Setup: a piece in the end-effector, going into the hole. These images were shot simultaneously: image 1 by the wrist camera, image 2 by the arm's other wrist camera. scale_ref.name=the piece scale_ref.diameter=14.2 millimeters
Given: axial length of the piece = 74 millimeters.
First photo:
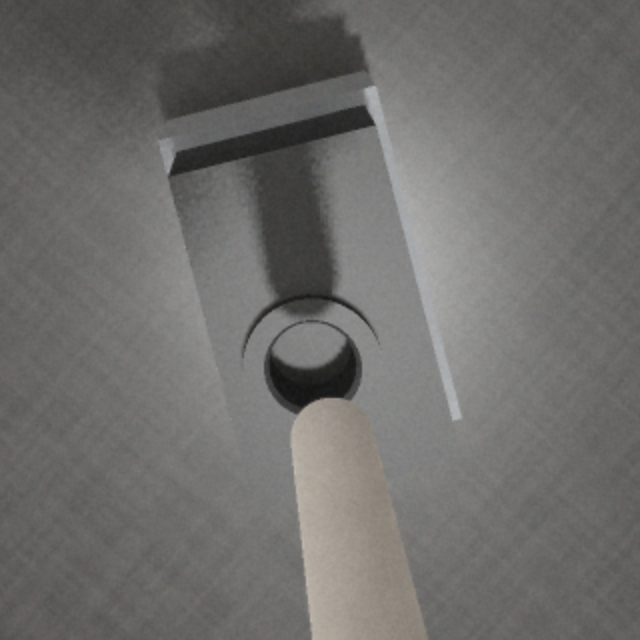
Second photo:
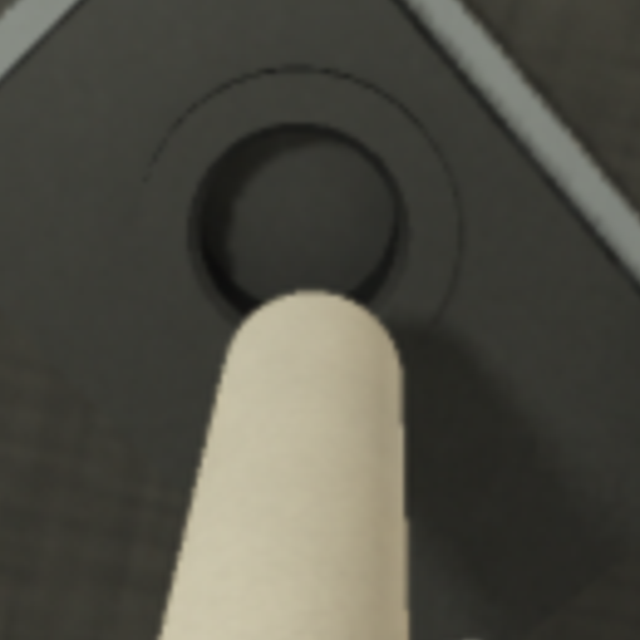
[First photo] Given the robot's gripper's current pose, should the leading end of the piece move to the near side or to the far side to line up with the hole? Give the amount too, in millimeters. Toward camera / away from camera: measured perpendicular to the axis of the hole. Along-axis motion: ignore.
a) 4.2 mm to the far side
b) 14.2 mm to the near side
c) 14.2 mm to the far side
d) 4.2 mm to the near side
a
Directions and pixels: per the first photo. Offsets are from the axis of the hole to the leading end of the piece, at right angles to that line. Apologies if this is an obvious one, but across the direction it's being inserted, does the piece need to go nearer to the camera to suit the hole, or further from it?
further
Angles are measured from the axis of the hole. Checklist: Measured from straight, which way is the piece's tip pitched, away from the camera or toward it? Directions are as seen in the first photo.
The tip is pitched 2° toward the camera.
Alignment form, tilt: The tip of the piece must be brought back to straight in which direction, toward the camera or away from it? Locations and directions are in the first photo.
The tip must be brought back 2° away from the camera.
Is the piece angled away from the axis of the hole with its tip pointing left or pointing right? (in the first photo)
left
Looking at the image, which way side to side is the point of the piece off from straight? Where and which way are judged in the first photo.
Left
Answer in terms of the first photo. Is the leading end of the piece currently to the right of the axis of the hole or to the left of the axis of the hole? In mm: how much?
1.9 mm right
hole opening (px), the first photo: (313, 368)
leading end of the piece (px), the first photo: (332, 437)
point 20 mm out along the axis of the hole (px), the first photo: (320, 429)
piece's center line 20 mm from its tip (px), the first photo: (348, 528)
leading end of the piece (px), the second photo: (312, 380)
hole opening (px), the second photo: (298, 237)
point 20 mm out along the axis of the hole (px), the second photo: (300, 294)
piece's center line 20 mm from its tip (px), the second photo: (304, 460)
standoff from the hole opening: 29.3 mm
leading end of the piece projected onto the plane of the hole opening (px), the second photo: (308, 286)
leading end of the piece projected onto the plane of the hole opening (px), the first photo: (319, 347)
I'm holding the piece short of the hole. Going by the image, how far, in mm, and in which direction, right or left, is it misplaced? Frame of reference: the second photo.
0.8 mm, right
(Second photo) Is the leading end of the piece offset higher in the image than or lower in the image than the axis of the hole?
lower
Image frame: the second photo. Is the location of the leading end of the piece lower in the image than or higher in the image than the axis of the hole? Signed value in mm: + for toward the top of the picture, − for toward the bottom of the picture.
-4.5
